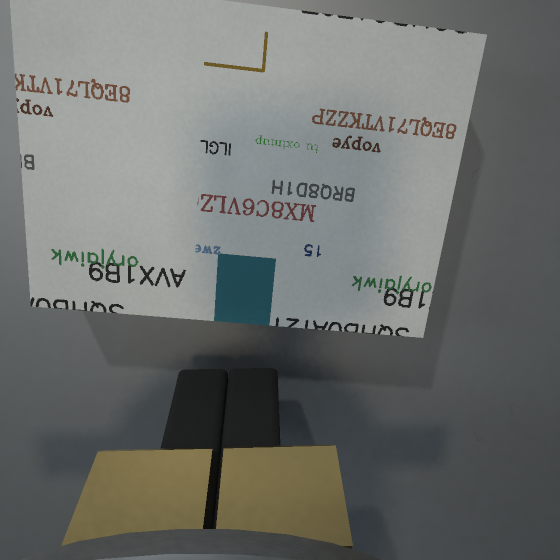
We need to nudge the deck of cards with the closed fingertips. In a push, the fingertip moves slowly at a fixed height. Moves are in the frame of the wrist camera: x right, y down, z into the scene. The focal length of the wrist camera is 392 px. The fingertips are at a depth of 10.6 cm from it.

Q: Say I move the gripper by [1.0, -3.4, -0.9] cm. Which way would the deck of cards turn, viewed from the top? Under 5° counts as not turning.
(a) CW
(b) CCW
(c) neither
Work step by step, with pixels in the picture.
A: The push goes from [230, 395] to [264, 267].
In the picture, it goes mostly up.
The center of mass is at [245, 179].
The push's line passes right of the center of mass.
Pushing up, right of the center of mass, turns it counterclockwise.
Answer: b
